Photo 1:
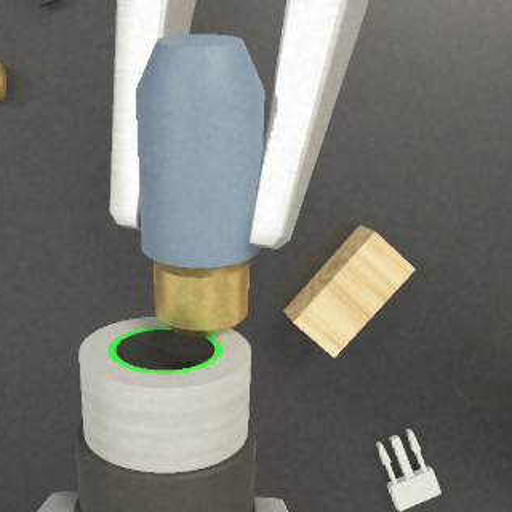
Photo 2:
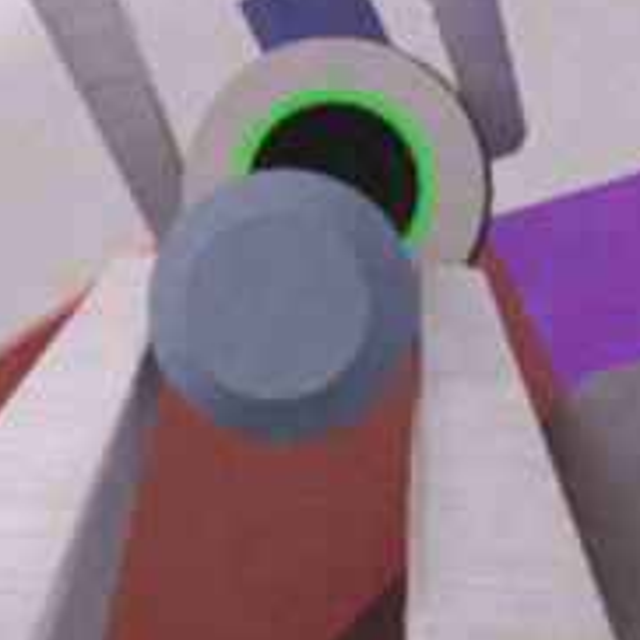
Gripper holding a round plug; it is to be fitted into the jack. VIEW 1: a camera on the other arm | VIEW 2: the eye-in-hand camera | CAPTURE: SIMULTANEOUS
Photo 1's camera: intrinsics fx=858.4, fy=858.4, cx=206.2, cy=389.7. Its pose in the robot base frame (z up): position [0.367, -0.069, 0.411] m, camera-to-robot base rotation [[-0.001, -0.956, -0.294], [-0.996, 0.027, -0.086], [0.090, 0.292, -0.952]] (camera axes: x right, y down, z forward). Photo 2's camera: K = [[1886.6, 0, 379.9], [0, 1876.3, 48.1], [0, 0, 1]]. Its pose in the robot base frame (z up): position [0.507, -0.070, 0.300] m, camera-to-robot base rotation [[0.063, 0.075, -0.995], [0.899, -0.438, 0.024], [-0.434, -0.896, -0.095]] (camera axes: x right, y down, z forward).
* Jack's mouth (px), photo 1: (165, 349)
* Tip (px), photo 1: (201, 323)
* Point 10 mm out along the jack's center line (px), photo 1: (165, 291)
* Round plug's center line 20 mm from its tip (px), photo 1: (200, 210)
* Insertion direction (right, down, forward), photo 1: [-0.02, 0.89, 0.46]
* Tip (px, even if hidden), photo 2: (309, 302)
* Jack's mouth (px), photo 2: (333, 187)
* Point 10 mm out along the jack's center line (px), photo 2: (328, 185)
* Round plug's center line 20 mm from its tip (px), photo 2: (296, 303)
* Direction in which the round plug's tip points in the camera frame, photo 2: [0.01, 0.13, 0.99]
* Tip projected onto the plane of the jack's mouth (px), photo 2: (309, 302)
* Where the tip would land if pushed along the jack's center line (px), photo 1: (201, 327)

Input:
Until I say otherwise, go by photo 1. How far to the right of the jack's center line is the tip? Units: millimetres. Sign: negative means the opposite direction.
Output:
6.1

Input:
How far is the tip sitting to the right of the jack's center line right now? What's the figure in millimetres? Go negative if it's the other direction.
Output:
6.1

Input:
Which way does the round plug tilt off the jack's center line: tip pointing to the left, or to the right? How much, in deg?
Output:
1° right

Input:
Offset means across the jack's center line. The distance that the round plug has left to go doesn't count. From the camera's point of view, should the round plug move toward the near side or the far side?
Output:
Toward the near side.

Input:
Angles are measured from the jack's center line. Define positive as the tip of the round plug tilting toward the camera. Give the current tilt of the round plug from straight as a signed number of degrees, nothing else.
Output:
-2

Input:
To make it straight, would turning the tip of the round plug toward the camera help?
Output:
Yes
